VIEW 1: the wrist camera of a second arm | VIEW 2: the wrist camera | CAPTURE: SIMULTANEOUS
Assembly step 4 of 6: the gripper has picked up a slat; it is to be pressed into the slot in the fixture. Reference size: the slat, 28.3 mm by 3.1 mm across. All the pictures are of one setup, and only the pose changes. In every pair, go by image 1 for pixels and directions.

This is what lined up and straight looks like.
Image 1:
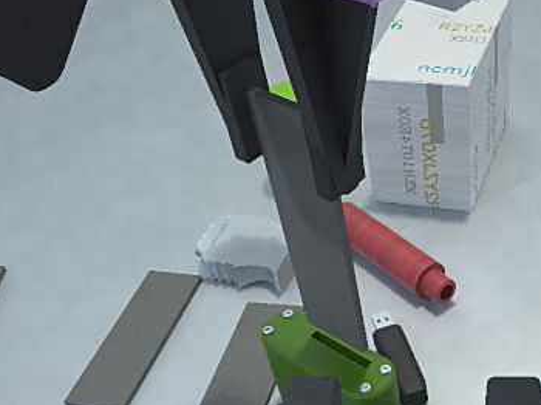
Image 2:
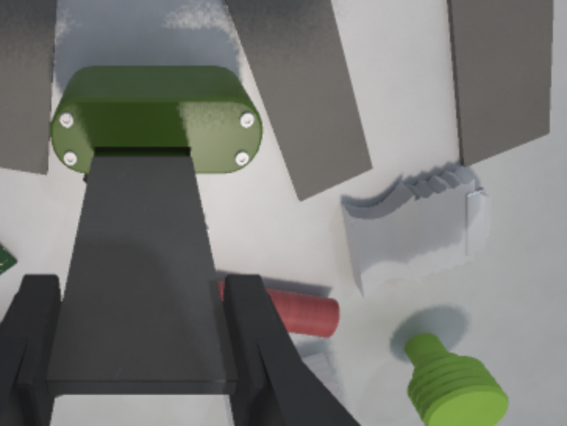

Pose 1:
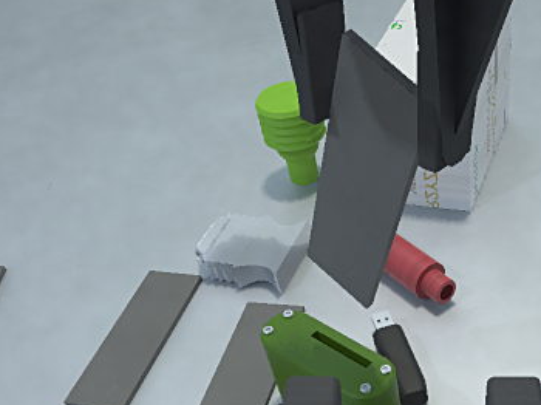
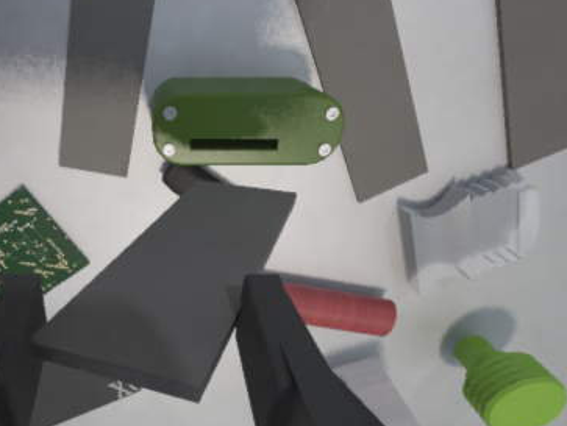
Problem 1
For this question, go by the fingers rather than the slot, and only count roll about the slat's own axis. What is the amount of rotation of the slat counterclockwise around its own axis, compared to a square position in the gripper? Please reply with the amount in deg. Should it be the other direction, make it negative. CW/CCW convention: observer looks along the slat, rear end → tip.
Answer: 0

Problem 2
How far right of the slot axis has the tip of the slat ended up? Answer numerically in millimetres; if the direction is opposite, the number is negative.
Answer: +4.8
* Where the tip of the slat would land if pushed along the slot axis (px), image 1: [352, 340]
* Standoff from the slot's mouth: 29.2 mm

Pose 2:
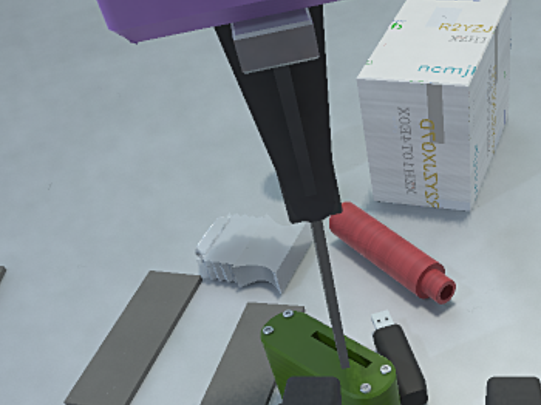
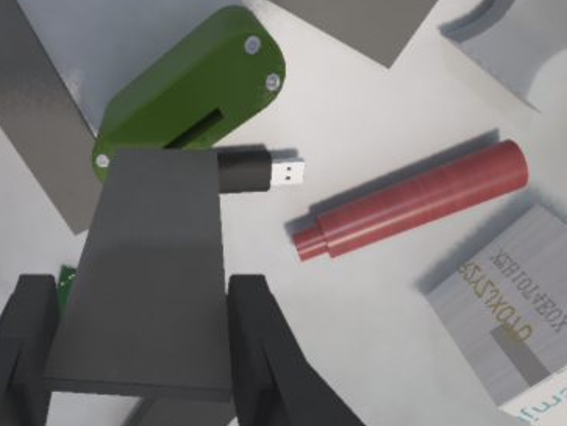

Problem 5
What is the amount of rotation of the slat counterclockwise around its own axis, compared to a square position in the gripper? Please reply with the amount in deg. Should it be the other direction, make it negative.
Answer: 0

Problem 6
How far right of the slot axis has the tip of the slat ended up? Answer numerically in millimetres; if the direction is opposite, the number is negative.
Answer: +0.1
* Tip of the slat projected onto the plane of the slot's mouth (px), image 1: [342, 355]
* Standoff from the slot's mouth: 8.4 mm

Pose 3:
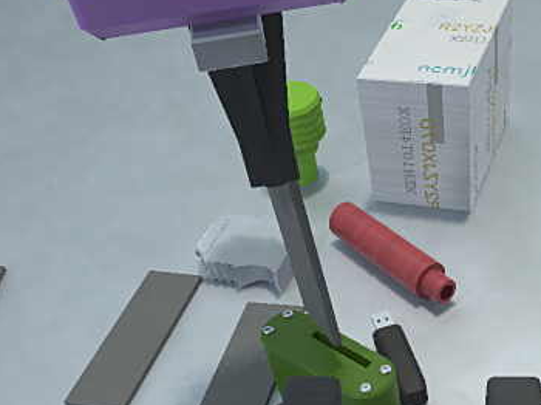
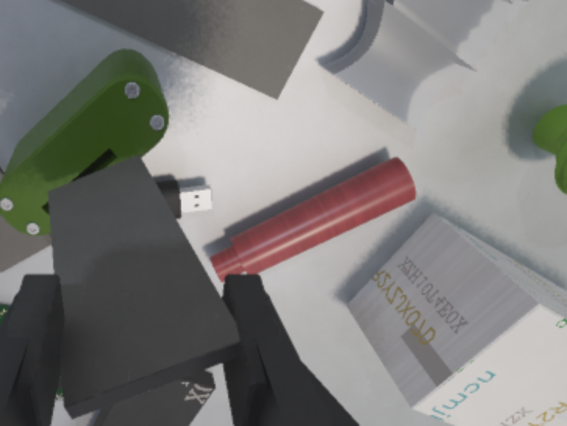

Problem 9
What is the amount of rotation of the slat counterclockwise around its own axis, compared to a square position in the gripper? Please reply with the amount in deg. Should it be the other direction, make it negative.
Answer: +19

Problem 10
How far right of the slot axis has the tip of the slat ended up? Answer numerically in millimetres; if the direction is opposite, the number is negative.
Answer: -4.4
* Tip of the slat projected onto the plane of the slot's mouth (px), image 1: [326, 340]
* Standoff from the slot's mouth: 7.5 mm
